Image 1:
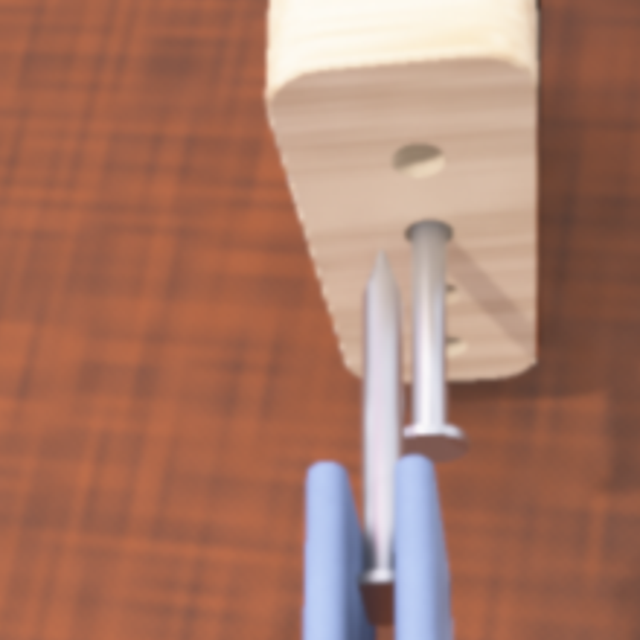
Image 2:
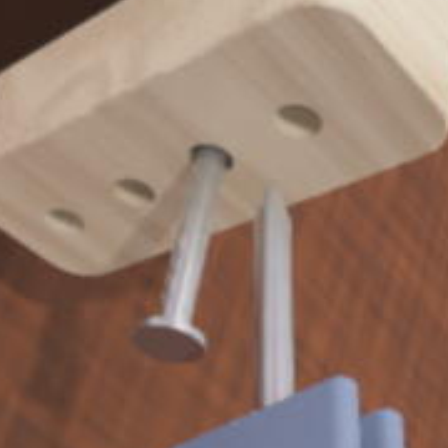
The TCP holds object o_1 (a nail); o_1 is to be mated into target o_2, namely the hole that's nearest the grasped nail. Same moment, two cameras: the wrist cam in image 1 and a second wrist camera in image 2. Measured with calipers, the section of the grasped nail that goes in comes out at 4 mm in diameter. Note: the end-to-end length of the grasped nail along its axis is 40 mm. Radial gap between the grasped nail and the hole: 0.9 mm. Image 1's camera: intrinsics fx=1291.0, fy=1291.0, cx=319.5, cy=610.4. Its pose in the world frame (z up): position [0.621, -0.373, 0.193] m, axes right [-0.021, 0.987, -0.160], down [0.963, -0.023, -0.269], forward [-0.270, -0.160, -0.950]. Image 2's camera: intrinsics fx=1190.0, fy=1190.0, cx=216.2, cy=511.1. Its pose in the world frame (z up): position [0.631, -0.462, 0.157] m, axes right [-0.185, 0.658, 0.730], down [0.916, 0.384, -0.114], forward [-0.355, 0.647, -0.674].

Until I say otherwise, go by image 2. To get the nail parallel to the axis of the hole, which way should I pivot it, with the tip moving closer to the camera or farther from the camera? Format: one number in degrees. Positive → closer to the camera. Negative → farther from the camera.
6.7
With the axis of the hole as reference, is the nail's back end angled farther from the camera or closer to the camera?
Closer
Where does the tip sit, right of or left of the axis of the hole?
Left
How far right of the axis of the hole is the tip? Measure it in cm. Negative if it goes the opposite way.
-0.16
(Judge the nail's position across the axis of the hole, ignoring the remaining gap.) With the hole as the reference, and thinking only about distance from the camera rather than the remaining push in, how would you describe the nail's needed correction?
Further from the camera
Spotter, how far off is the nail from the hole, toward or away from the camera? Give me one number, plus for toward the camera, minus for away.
+3.5 mm
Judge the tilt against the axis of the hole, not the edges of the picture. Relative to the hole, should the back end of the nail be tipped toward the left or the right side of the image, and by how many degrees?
Toward the left side, 9.3 degrees
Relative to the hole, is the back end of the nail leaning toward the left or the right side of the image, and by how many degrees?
Toward the right side, 9.3 degrees
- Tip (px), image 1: (381, 251)
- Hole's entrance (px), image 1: (418, 160)
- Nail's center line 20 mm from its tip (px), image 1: (383, 413)
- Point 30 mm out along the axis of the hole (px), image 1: (418, 425)
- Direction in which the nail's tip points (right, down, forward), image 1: [0.01, -0.89, 0.46]
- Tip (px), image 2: (271, 179)
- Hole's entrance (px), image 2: (298, 121)
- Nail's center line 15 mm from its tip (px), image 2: (272, 289)
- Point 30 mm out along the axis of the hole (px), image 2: (253, 345)
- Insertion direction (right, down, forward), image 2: [0.19, -0.92, 0.35]
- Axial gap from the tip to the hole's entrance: 1.13 cm
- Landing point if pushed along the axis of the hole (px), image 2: (288, 98)
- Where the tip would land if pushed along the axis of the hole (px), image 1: (382, 154)
